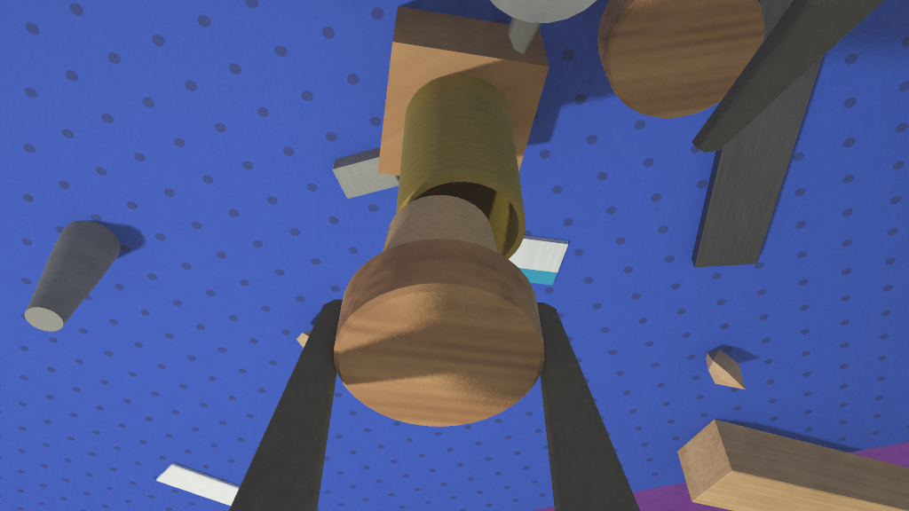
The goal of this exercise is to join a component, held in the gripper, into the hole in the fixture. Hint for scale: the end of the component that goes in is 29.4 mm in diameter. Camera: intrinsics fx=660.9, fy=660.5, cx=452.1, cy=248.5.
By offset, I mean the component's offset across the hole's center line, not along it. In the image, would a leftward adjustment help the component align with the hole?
No

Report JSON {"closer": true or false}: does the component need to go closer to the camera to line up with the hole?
{"closer": false}

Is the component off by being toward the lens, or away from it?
Toward the lens, 3.0 mm.

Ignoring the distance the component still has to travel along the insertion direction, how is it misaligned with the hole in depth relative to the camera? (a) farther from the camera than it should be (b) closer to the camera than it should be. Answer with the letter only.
b

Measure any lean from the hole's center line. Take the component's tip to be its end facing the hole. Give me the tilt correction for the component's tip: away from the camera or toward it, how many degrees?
Toward the camera, 3°

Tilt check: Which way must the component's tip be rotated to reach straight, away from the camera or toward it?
The tip must be rotated 3° toward the camera.
